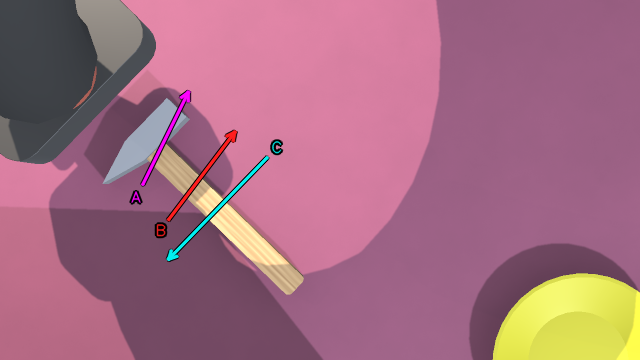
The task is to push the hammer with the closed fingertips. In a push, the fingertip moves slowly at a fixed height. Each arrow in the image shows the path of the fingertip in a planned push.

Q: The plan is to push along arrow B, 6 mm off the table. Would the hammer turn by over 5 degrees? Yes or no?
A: Yes
